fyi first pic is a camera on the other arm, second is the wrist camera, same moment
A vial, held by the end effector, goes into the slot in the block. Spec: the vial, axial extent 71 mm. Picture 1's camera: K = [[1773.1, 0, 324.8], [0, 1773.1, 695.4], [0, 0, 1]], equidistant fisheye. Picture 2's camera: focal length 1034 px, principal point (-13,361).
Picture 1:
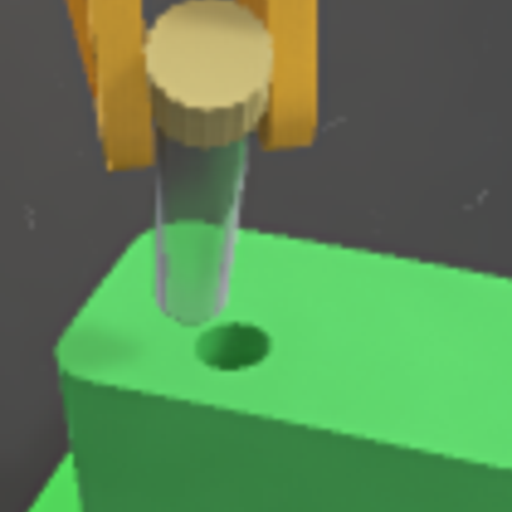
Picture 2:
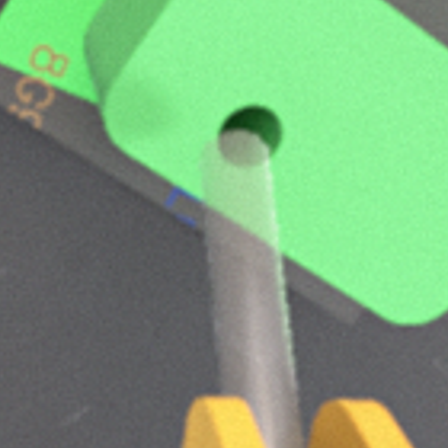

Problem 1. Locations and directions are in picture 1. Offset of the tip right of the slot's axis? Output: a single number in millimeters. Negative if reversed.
-5.1

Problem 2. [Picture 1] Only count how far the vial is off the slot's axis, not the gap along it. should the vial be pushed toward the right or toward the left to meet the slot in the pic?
toward the right

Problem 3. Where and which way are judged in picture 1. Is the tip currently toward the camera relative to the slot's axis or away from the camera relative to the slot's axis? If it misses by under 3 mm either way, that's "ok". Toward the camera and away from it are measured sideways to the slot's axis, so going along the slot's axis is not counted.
ok

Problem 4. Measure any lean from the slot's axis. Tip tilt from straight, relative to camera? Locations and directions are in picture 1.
35° away from the camera.

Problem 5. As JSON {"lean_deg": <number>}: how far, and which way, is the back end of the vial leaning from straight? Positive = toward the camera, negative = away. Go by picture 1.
{"lean_deg": 35}

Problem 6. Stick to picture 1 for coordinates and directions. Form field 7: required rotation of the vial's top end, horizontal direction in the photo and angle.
Left, 3°

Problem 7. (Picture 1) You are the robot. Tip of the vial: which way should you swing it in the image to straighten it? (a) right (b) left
a
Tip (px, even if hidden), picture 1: (191,291)
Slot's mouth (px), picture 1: (232,346)
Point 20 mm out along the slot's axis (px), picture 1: (224,228)
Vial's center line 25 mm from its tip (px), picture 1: (196,223)
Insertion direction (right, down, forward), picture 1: [0.02, 0.66, 0.75]
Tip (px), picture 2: (232,149)
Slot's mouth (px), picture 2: (249,136)
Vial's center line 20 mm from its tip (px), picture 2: (244,260)
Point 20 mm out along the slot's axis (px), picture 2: (279,179)
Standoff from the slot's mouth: 9.7 mm
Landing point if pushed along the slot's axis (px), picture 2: (220,130)
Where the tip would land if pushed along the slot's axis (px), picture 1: (196,347)
